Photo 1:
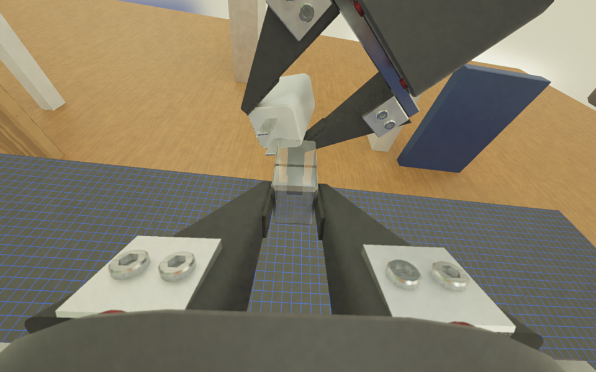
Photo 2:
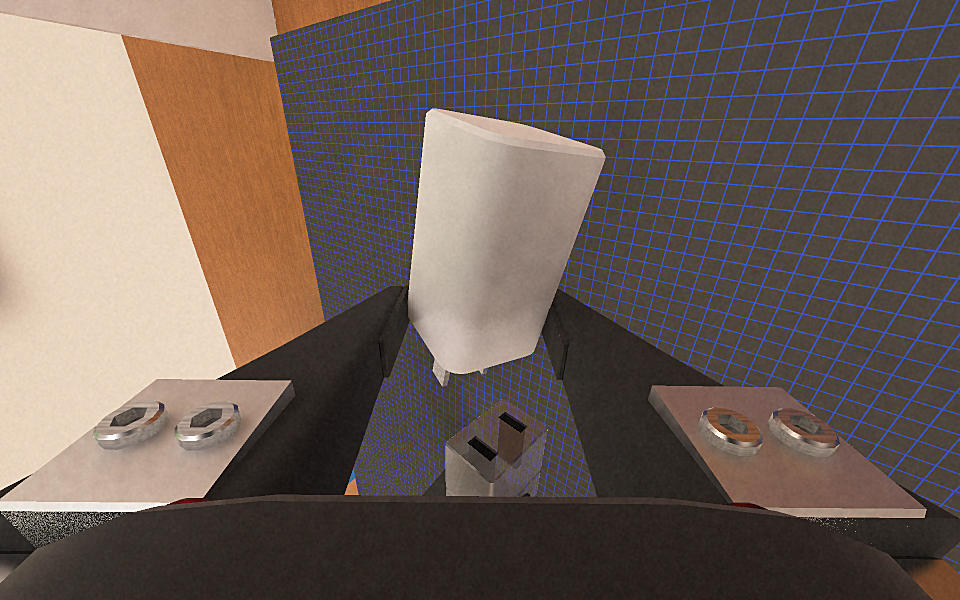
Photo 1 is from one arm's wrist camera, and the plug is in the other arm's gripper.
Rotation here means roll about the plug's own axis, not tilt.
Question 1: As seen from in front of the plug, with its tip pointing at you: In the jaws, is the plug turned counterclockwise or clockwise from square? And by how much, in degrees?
Clockwise, 31°

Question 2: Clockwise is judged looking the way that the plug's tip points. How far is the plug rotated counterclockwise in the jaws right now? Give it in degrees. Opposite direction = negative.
31

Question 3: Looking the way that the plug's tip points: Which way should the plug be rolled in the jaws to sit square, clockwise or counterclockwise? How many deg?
Clockwise, 31°
